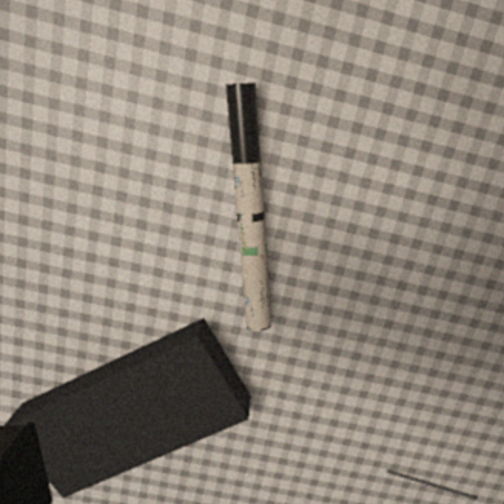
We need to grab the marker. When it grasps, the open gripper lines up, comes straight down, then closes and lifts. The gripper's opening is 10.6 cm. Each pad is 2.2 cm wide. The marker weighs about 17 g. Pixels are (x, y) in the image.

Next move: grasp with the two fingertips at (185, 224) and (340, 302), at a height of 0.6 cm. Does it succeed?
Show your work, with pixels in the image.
Way in: clear.
The fingers overlap it by 1.0 cm from their tips.
Width at the pads: 3.2 cm
Once gripped, the pads press on it head-on.
Weight: about 17 g
Center of mass: (250, 215), 2.7 cm horizontally from the middle of where it's gripped
The pads can hold that.
Answer: Yes
